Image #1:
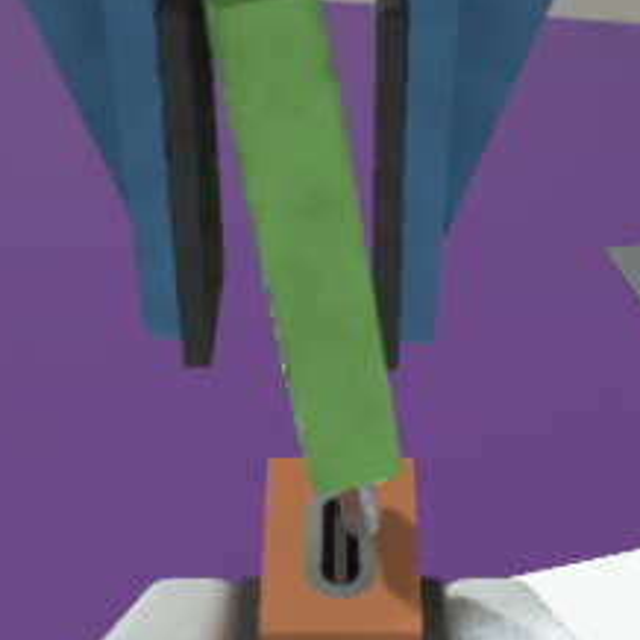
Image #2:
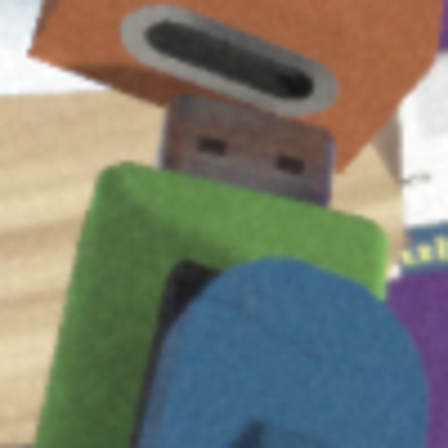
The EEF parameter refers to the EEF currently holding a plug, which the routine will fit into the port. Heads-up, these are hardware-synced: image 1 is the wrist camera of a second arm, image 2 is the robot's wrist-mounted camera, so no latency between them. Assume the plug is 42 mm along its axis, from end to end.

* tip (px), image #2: [252, 124]
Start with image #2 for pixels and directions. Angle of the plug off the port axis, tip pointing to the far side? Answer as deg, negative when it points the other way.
8.0
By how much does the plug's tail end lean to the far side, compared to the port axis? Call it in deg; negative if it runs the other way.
-8.0
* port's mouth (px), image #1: [340, 540]
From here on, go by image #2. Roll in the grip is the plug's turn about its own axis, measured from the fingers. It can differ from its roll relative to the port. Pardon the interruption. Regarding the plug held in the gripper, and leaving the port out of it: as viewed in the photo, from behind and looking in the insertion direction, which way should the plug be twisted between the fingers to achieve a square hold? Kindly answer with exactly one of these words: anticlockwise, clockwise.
clockwise
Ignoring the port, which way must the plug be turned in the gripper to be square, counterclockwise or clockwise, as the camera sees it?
It must be turned clockwise in the gripper.
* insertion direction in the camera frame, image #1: [0.00, 0.79, 0.62]
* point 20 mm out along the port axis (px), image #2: [154, 417]
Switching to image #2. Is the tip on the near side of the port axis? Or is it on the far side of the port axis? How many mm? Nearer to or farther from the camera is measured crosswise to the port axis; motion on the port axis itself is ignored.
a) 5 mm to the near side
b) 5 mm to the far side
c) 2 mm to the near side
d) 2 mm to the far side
d
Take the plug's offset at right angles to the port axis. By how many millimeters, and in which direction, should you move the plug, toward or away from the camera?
2 mm toward the camera
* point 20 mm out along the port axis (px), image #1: [340, 317]
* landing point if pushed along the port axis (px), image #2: [259, 87]
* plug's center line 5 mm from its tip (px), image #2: [241, 198]
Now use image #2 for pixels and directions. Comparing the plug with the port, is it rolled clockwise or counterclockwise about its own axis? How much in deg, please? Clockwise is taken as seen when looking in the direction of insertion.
10.2 degrees counterclockwise
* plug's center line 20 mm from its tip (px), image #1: [312, 272]
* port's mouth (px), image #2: [231, 61]
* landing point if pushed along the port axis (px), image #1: [355, 519]
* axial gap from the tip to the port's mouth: 2 mm
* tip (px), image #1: [356, 496]
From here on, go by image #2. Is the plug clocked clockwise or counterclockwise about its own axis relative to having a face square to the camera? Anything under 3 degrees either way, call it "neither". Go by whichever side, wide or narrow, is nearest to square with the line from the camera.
clockwise
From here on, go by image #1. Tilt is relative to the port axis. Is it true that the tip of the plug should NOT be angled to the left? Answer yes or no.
no
